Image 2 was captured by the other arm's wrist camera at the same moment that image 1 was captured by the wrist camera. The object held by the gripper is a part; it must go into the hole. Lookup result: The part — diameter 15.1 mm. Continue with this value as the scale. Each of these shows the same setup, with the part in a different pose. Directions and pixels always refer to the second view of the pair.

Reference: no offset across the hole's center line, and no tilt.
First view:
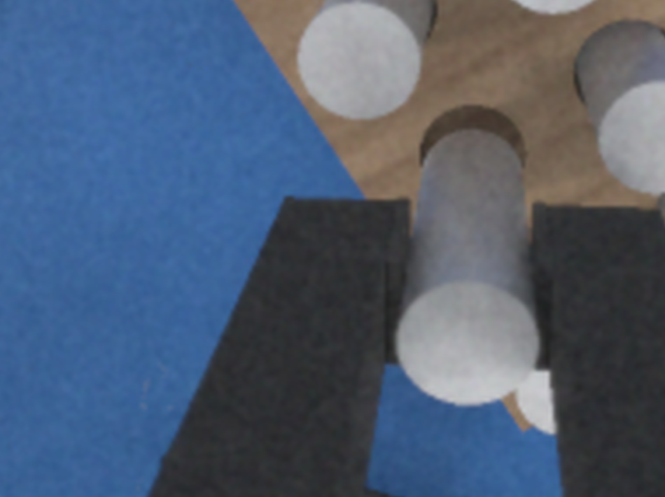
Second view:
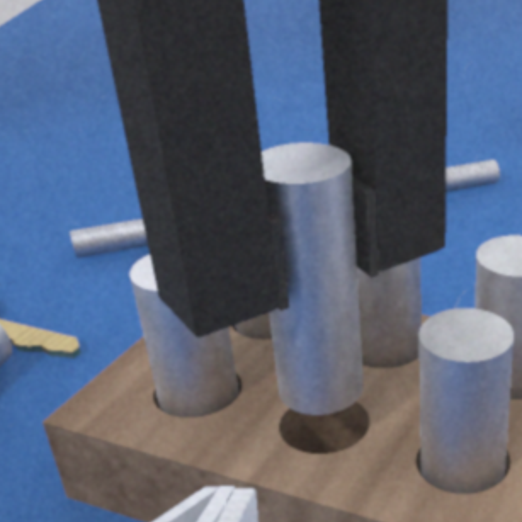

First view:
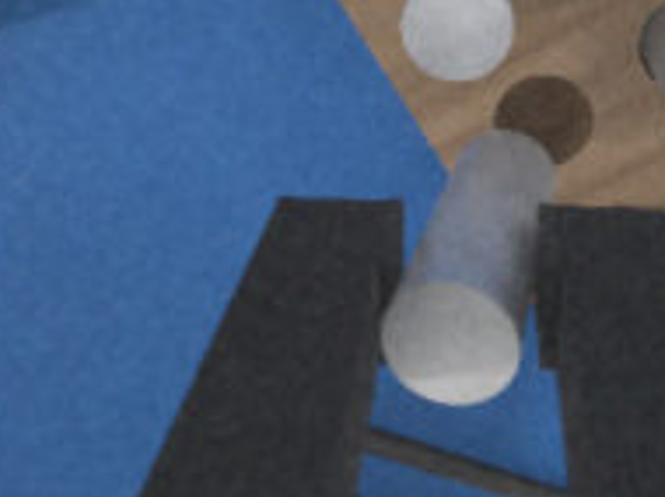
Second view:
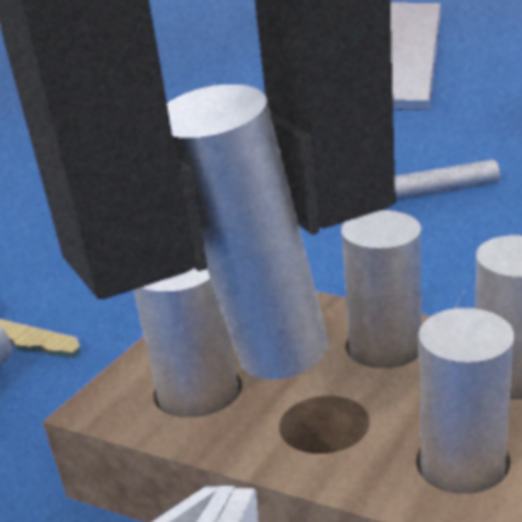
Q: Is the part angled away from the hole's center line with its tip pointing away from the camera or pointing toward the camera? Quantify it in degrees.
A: away, 5°
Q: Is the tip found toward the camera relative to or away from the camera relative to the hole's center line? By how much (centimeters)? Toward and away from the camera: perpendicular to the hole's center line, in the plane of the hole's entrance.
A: toward, 0.40 cm
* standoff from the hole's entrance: 2.07 cm

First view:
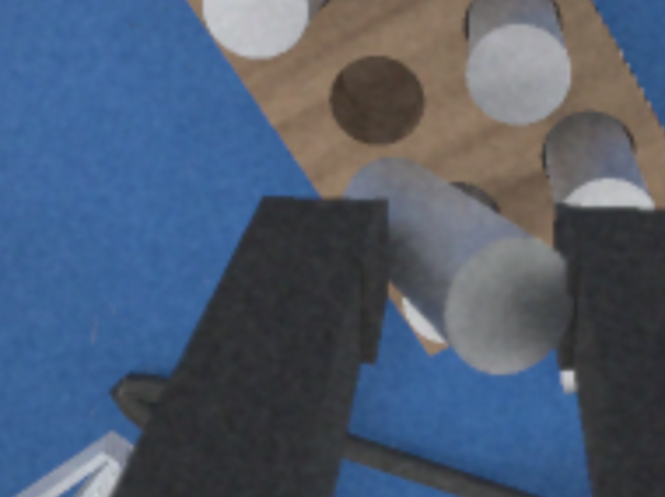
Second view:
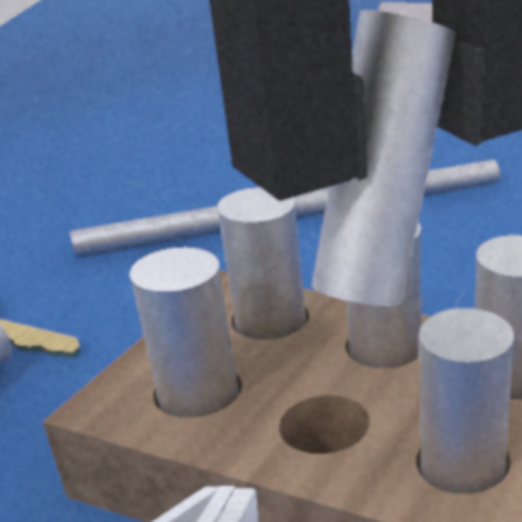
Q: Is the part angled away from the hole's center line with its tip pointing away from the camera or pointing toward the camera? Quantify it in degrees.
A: toward, 21°
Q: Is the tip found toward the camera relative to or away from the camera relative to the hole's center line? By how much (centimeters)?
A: toward, 0.28 cm
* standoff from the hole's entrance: 2.95 cm
